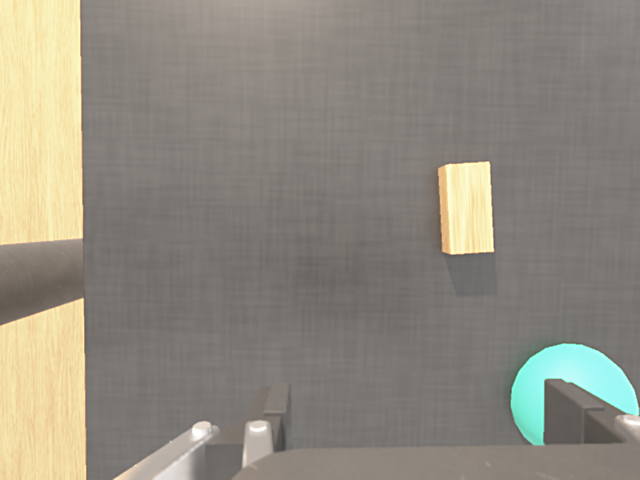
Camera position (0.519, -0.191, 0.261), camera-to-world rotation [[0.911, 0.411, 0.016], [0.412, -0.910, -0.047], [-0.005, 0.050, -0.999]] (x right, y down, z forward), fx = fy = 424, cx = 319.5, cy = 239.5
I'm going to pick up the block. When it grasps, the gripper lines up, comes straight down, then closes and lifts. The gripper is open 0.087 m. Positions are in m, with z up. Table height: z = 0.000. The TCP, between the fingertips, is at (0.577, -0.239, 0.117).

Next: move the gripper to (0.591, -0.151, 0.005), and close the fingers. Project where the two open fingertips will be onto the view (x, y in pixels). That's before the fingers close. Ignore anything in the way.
(386, 208) and (531, 206)

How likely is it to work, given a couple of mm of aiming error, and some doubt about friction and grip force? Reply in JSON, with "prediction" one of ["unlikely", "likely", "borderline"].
{"prediction": "likely"}

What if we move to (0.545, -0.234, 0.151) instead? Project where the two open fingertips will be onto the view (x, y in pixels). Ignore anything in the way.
(182, 411) and (510, 406)

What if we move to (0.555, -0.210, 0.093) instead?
(277, 300) and (494, 296)

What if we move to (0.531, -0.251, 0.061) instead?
(202, 344) and (384, 340)

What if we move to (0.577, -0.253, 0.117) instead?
(274, 451) and (524, 447)

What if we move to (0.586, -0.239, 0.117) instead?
(315, 427) and (566, 423)

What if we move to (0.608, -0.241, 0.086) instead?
(361, 416) and (568, 412)
